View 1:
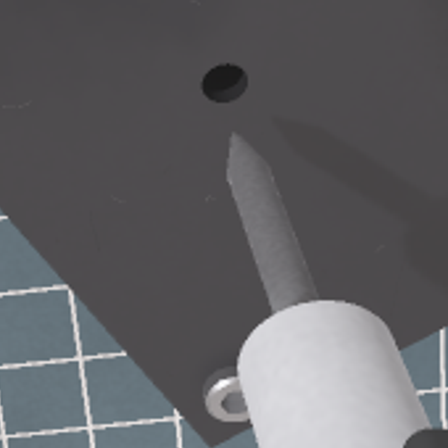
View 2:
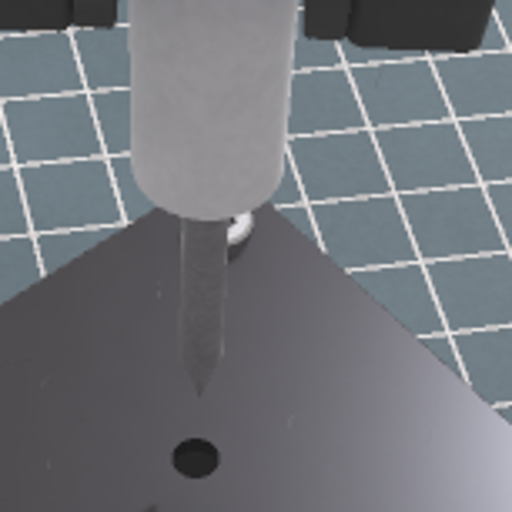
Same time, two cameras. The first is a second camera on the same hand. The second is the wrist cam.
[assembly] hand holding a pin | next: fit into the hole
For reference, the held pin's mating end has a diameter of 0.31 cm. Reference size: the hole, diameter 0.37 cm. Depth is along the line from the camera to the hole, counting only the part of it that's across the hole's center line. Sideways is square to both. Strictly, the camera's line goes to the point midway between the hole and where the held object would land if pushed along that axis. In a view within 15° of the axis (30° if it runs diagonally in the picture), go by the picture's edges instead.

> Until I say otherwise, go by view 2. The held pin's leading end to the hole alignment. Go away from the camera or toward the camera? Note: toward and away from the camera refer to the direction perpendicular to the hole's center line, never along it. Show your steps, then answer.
View 2: tip at [198, 393], hole at [195, 458]
View 1: tip at [234, 134], hole at [224, 83]
Let g be the gap along the axis, d the offset away from view 2's camera, and s the offset to the right in view 2
s ≈ 0.0 mm
In view 2 it looks 4.7 mm out along the axis: 0.57 g + 0.82 d = 4.7
In view 1 it looks 3.8 mm out along the axis: 0.58 g - 0.4 d - 0.71 s = 3.8
Solving: g = 7.1 mm, d = 0.8 mm
Answer: Toward
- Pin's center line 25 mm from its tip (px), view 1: [322, 378]
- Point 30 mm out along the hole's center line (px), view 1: [330, 353]
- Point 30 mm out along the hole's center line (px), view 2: [209, 180]
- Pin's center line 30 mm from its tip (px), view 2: [210, 82]
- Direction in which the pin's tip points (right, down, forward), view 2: [-0.01, 0.46, 0.89]
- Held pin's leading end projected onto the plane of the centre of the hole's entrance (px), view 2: [196, 449]
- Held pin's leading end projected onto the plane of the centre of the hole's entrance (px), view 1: [214, 82]
